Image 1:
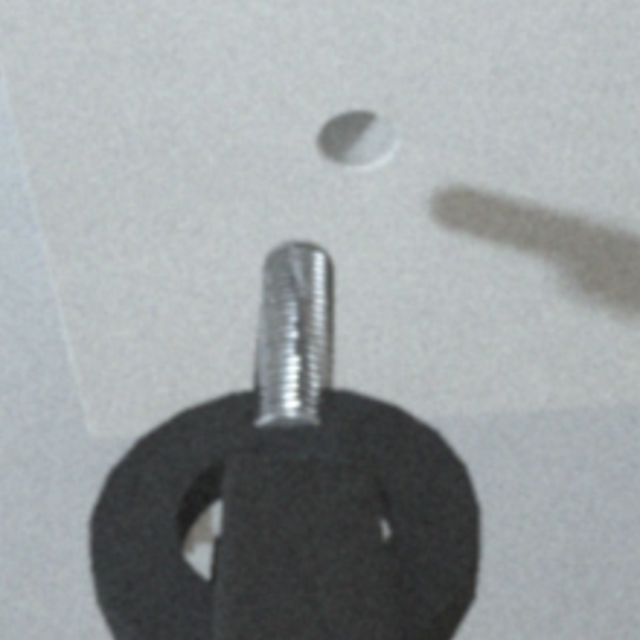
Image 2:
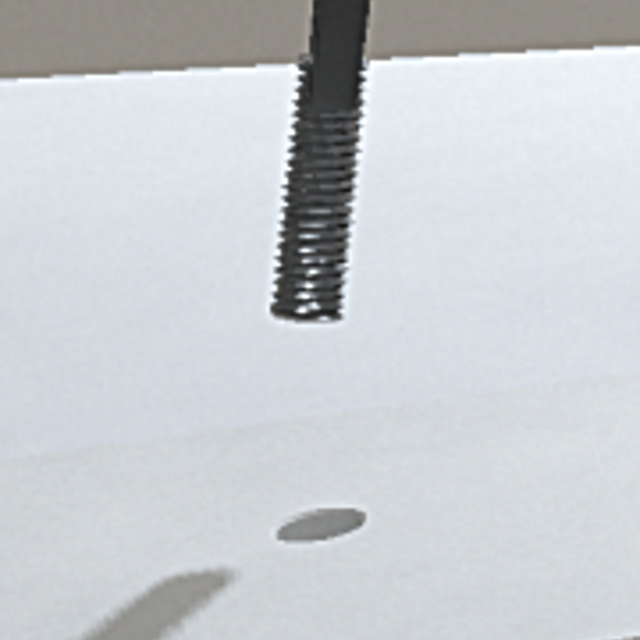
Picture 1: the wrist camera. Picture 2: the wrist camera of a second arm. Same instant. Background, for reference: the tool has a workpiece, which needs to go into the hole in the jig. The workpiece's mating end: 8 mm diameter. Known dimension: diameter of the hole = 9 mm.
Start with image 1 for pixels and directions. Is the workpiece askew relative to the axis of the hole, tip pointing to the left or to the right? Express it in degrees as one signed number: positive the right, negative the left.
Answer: +3
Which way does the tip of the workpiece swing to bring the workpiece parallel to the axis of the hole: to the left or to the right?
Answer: Left
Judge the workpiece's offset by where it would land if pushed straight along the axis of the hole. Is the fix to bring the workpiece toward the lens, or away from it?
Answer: Away from the lens, 0.9 mm.
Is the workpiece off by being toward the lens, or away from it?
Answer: Toward the lens, 0.9 mm.
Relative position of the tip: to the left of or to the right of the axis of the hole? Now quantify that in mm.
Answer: Left, 7.7 mm
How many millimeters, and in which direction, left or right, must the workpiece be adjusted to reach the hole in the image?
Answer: 7.7 mm, right
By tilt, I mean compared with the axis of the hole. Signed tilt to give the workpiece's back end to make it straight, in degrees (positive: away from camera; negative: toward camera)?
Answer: +12°
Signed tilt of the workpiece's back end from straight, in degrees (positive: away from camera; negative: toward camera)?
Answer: -12°
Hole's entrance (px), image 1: [358, 141]
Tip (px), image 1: [299, 267]
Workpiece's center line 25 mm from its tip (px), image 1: [291, 424]
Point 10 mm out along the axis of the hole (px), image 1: [363, 201]
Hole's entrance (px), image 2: [318, 524]
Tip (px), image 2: [306, 317]
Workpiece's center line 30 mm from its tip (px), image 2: [336, 37]
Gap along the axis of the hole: 20.2 mm
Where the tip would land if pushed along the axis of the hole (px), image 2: [325, 499]
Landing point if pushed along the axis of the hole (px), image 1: [292, 140]
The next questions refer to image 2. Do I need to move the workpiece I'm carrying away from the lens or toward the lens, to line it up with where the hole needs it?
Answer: I need to move it toward the lens.
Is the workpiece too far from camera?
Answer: Yes
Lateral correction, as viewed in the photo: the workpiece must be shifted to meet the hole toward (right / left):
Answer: Left
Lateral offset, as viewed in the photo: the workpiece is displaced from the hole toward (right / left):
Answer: Right
